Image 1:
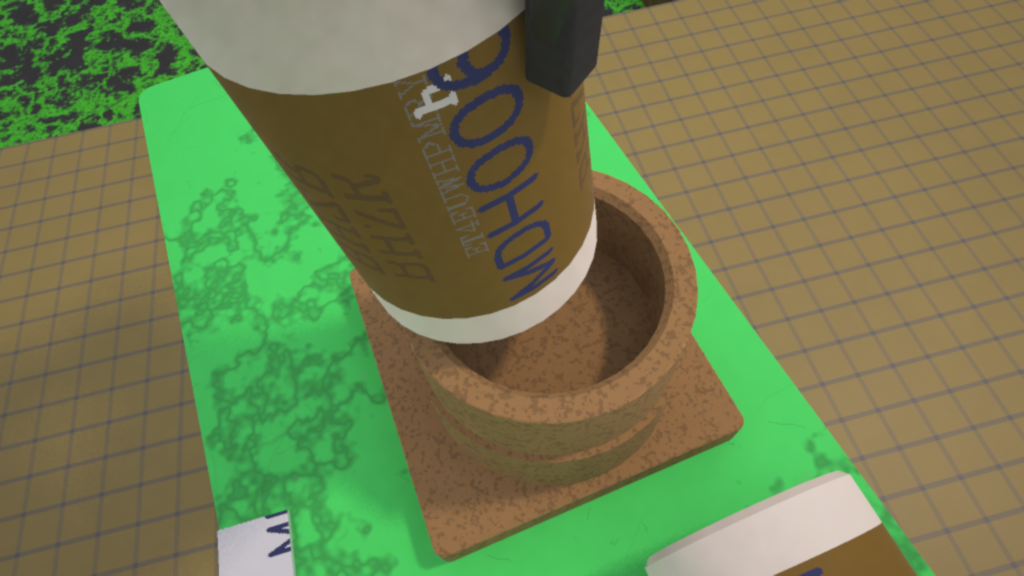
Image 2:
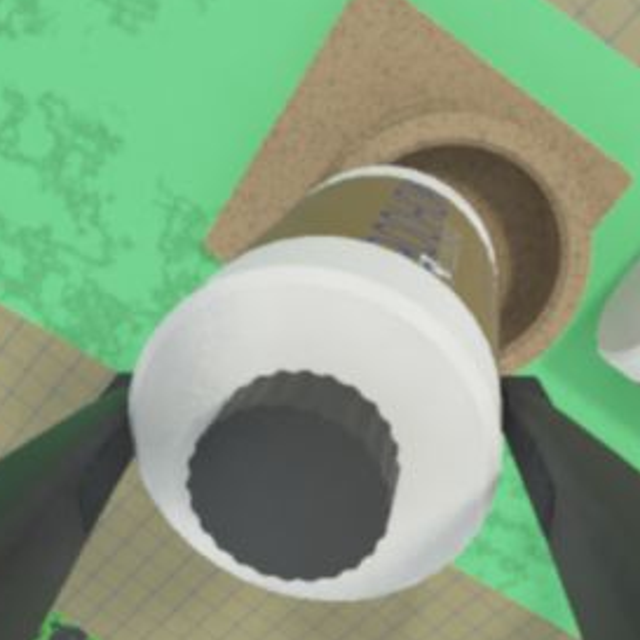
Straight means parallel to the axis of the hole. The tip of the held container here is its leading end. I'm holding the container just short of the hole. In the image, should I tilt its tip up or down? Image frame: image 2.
Down
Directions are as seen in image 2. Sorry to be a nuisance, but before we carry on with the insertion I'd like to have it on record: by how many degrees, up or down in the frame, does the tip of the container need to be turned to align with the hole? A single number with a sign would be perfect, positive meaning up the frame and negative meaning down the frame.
-3°
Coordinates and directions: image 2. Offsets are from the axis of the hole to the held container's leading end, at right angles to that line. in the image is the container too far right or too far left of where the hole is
too far left
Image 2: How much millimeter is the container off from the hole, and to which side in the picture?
18.2 mm to the left
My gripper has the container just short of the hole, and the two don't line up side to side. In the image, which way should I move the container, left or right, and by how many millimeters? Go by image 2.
Right, 18.2 mm
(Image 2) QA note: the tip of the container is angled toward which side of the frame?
Right
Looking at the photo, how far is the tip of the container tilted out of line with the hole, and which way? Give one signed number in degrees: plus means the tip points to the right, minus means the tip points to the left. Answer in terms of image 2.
6°
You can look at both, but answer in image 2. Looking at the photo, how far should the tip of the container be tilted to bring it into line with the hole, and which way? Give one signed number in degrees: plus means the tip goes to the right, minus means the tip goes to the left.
-6°
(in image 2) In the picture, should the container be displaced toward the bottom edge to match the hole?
No
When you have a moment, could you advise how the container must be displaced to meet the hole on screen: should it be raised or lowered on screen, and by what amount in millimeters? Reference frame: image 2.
Raised, 3.3 mm
